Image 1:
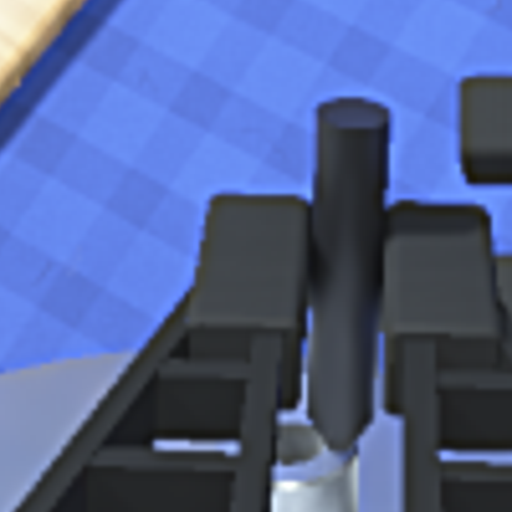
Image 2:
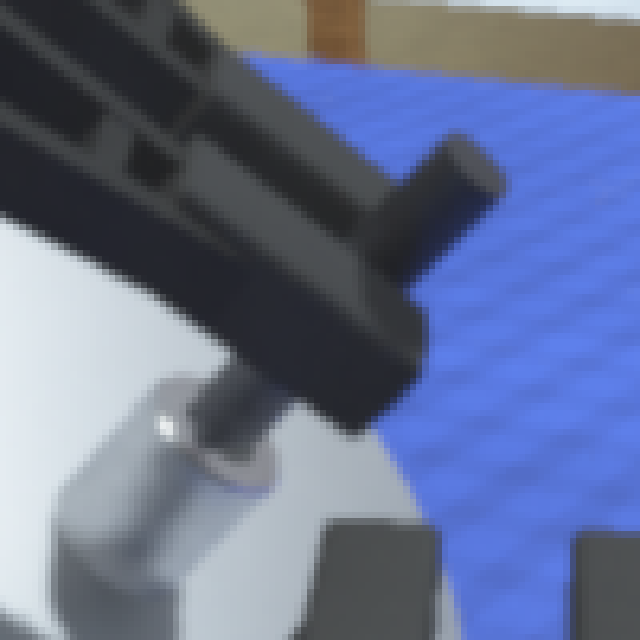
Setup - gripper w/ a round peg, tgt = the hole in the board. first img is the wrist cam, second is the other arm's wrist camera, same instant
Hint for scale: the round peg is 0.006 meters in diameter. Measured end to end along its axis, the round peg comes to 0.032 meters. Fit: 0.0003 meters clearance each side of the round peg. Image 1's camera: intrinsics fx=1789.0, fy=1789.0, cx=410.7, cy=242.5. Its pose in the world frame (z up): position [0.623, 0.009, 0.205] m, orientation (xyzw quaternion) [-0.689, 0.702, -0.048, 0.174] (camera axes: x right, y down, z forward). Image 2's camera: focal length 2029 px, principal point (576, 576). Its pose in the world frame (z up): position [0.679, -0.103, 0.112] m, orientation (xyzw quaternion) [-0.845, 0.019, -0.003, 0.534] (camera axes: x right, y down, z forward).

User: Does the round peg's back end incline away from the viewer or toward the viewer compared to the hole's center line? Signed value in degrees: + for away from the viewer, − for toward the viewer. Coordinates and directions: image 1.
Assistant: 0

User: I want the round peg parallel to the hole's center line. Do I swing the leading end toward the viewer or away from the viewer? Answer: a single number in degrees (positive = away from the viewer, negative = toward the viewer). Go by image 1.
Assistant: 0

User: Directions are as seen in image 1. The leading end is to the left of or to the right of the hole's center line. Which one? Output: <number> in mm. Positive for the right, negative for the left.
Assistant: +4

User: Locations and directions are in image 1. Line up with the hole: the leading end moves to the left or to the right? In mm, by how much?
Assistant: 4 mm left

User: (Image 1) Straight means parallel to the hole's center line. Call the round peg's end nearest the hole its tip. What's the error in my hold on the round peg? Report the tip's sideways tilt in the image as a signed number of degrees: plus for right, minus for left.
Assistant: -2°

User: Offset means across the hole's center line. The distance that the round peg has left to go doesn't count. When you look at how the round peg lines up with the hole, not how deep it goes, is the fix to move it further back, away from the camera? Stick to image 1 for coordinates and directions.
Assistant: Yes

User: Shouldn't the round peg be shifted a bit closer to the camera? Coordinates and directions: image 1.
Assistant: No

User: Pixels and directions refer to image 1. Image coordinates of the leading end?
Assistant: (339, 447)

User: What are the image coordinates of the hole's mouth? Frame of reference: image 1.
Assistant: (288, 442)

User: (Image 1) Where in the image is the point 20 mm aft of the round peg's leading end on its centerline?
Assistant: (348, 245)

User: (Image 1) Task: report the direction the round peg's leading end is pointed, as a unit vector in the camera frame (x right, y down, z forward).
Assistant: [-0.05, 0.88, 0.47]

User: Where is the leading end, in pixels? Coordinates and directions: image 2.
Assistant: (202, 441)

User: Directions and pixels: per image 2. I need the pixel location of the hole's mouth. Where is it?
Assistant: (220, 431)

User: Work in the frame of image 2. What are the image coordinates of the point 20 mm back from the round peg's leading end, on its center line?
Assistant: (369, 273)

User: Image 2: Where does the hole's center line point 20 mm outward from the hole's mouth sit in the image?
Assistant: (383, 263)

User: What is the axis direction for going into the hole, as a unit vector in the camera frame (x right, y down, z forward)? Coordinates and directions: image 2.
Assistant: [-0.68, 0.60, 0.42]

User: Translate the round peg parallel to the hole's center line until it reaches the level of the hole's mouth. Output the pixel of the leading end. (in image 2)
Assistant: (194, 449)

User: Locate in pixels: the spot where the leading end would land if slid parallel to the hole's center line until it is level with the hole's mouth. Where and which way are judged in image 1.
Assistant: (339, 456)

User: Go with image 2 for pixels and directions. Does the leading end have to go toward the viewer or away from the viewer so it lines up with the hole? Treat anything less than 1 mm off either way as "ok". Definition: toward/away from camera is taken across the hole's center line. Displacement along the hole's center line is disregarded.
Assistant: away
